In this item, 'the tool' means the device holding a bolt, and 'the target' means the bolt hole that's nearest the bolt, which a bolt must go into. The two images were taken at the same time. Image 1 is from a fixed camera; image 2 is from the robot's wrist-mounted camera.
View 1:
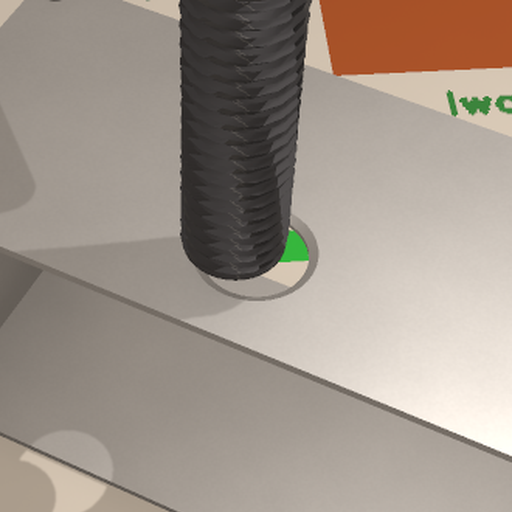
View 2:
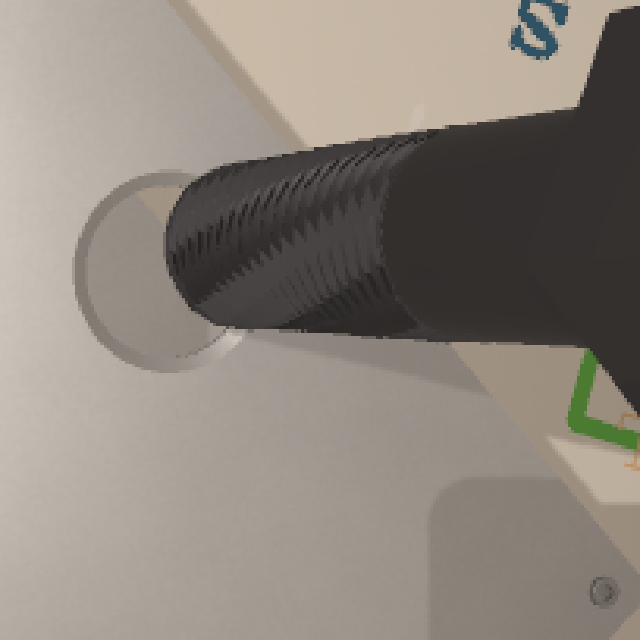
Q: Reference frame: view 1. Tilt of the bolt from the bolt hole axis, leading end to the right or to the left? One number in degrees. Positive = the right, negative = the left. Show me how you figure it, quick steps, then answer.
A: Leading end at [234, 241]
50 mm back along its center line: [244, 23]
If it were straight, that would be at [242, 20]
The difference has a component of 2.2 px to the right
At about 6.6 px/mm, that's 2.2 / 6.6 = 0.3 mm
Its tail end leans asin(0.3 / 50) = 0° that way
So: 0
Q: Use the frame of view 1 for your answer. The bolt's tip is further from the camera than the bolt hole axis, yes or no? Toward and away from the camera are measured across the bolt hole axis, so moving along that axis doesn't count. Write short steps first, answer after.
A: View 1: leading end at [234, 241], bolt hole at [255, 251]
View 2: leading end at [240, 245], bolt hole at [171, 272]
Let g be the gap along the axis, d the offset away from view 1's camera, and s the offset to the right in view 1
s ≈ -4.0 mm
In view 1 it looks 1.5 mm out along the axis: 0.66 g + 0.75 d + 0.01 s = 1.5
In view 2 it looks -3.4 mm across the axis (down is positive): 0.93 d - 0.38 s = -3.4
Solving: g = 8.3 mm, d = -5.3 mm
So: no
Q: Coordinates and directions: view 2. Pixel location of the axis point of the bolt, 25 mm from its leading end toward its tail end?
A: [320, 241]
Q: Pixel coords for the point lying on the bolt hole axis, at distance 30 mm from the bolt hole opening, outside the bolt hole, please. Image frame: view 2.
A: [257, 274]
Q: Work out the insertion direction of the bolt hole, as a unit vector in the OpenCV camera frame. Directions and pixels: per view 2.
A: [-0.34, -0.06, 0.94]
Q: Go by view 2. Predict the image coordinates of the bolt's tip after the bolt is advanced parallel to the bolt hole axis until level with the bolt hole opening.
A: [216, 245]
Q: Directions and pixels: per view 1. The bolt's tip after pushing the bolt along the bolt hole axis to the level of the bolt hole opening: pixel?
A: [233, 271]
